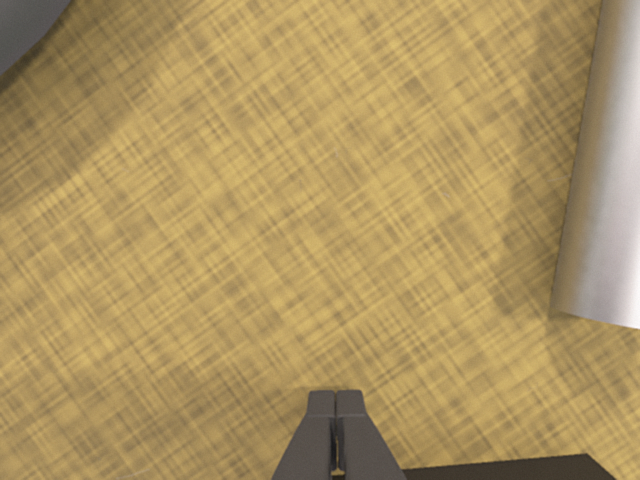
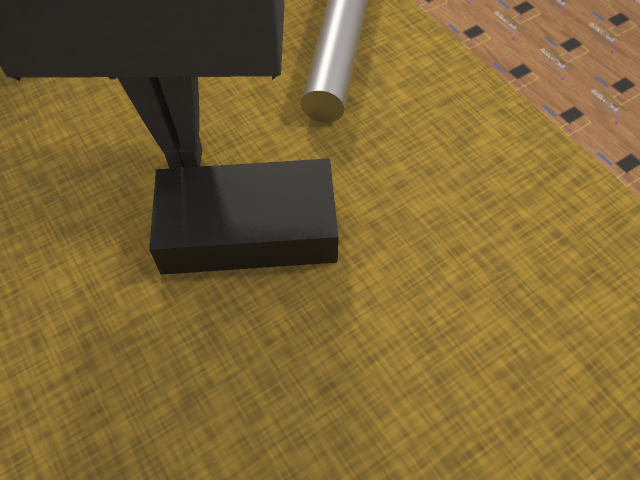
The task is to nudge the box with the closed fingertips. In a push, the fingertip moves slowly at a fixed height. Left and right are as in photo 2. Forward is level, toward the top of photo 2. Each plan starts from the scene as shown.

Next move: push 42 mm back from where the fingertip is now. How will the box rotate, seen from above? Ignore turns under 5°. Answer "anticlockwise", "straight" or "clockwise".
anticlockwise

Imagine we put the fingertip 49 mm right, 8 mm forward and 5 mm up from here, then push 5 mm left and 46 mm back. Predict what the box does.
It slides along with almost no turn.

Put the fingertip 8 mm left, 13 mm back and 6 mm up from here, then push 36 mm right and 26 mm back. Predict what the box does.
It slides, and turns counterclockwise by about 15° (seen from above).

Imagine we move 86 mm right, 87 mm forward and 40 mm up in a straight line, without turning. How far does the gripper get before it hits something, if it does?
All the way

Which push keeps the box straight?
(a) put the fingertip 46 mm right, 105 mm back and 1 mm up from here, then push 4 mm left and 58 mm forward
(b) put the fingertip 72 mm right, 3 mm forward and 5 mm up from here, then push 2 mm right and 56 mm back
(a)

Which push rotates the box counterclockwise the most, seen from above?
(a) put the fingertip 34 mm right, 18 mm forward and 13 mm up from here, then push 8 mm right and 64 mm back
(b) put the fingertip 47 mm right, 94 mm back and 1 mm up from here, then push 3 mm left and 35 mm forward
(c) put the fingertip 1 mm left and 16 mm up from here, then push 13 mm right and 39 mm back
(c)

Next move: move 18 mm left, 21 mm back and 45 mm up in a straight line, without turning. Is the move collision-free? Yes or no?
Yes

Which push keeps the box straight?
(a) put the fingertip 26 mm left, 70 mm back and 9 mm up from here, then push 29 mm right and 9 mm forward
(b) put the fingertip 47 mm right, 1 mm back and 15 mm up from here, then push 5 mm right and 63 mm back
(a)

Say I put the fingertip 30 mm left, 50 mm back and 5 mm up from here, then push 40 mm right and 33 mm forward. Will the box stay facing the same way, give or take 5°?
No.

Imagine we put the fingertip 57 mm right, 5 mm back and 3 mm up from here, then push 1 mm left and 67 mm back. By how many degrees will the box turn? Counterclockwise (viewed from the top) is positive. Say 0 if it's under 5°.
-44

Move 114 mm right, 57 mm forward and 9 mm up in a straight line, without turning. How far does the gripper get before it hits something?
About 70 mm

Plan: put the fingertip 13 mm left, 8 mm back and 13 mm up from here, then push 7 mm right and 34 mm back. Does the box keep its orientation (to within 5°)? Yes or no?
No

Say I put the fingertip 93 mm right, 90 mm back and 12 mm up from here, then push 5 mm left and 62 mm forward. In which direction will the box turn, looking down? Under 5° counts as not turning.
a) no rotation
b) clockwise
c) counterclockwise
c

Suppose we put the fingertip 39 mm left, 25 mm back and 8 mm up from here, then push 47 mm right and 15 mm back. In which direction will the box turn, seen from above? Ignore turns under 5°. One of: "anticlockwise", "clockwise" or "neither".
neither
